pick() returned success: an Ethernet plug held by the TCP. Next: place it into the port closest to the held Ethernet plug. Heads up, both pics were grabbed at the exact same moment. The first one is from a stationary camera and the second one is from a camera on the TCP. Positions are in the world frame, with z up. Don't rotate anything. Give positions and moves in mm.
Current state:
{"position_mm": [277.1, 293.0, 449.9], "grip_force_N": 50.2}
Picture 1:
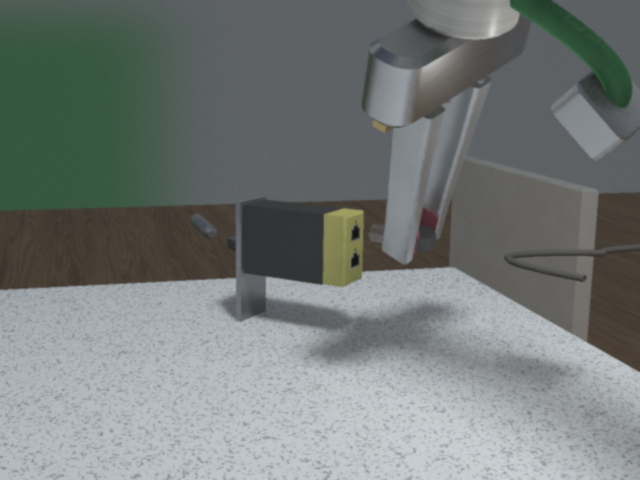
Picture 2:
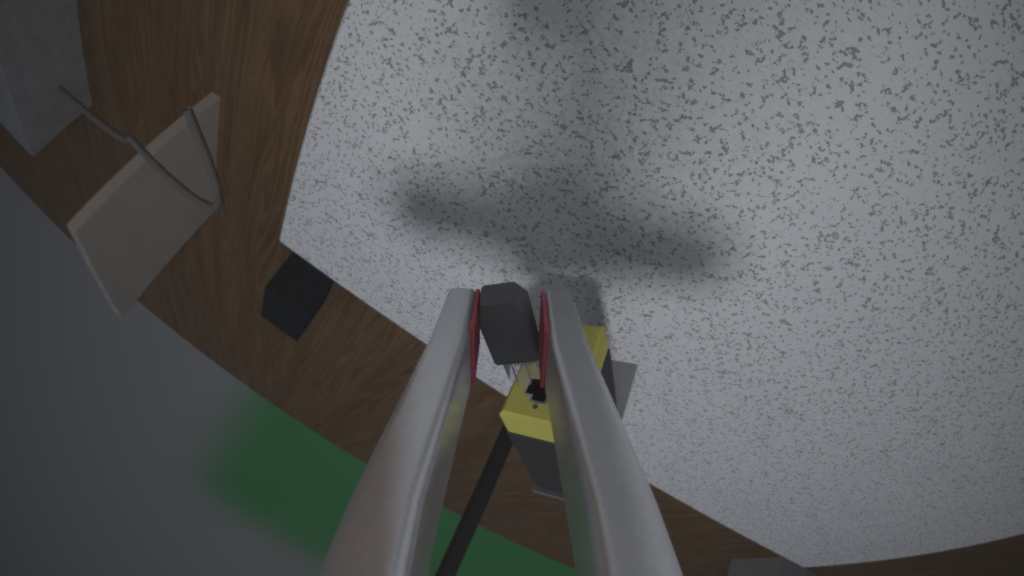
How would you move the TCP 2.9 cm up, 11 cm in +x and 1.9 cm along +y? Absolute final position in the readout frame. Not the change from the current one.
[387.1, 312.0, 478.9]
